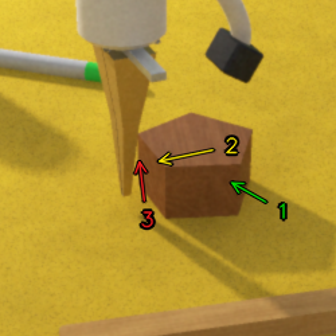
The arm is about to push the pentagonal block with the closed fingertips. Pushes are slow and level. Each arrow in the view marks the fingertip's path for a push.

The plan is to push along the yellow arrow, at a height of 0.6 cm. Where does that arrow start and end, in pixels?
From (213, 150) to (159, 161)

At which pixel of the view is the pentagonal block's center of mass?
(196, 166)

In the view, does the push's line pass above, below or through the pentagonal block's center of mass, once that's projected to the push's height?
Above it

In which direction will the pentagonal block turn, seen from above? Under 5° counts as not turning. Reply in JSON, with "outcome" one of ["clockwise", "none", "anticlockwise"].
{"outcome": "anticlockwise"}
